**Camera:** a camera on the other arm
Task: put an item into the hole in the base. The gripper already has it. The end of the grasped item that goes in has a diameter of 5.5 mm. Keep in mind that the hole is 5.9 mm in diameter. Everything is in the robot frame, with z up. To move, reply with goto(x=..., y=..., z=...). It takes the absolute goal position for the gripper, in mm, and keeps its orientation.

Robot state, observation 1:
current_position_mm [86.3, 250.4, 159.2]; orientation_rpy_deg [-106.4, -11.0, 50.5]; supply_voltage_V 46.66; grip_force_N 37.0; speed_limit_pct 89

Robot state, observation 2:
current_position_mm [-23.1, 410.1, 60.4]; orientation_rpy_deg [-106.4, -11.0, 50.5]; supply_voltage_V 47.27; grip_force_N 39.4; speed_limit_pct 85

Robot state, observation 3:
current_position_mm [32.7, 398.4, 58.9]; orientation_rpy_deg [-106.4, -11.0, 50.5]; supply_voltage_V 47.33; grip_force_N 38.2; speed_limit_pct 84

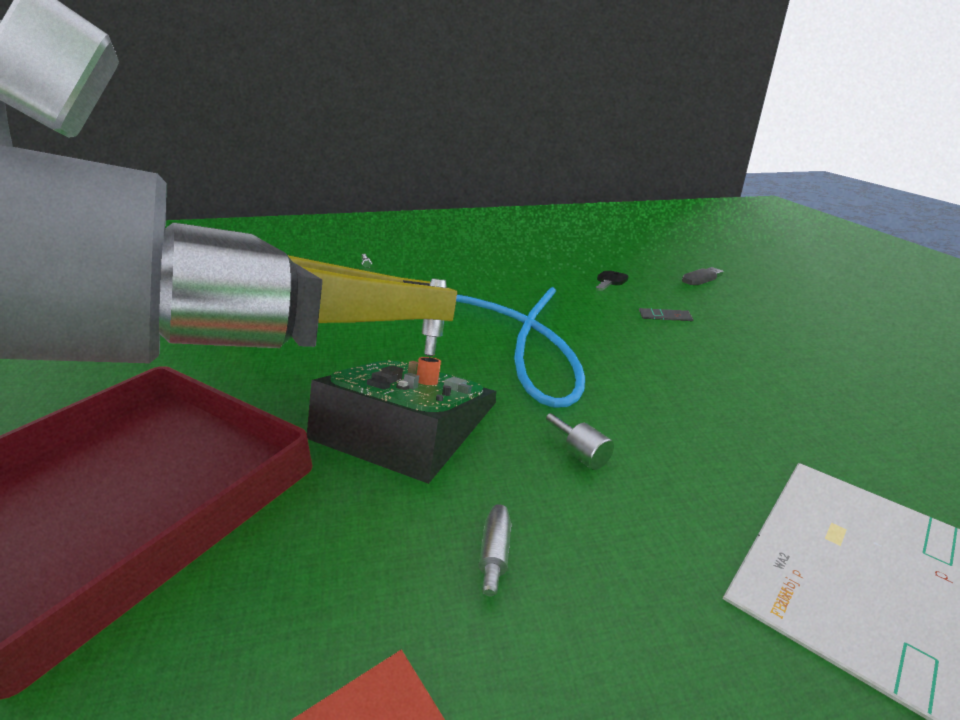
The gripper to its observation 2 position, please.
goto(x=-23.1, y=410.1, z=60.4)

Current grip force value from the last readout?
38.2 N
